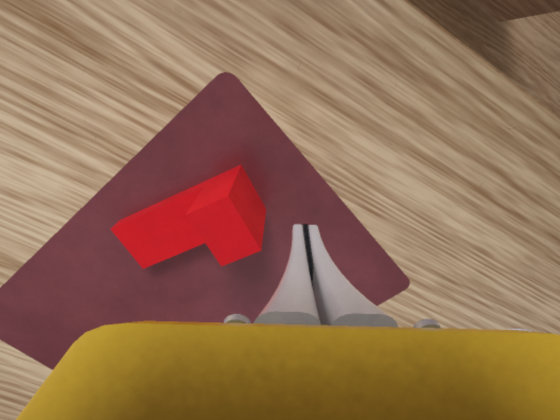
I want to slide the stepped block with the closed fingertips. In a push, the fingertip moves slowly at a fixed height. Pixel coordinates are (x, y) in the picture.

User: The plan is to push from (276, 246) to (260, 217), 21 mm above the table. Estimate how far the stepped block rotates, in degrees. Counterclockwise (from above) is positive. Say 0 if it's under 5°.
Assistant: 13
